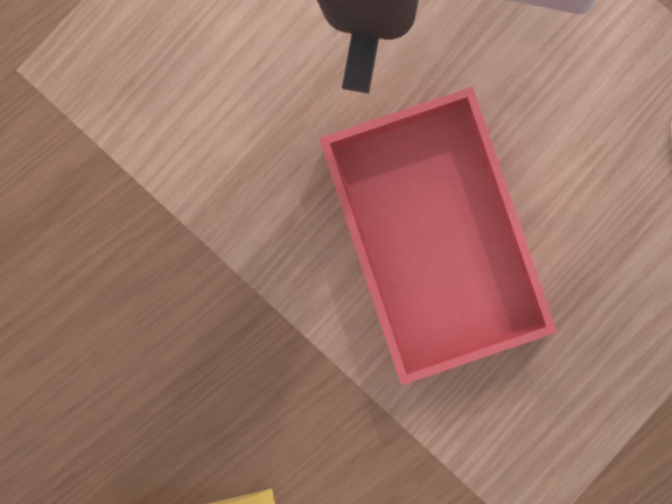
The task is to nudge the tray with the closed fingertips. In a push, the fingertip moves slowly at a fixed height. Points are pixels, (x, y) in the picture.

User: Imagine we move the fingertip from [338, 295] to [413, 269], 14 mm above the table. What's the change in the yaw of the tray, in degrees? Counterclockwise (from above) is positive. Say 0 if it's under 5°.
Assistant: 10
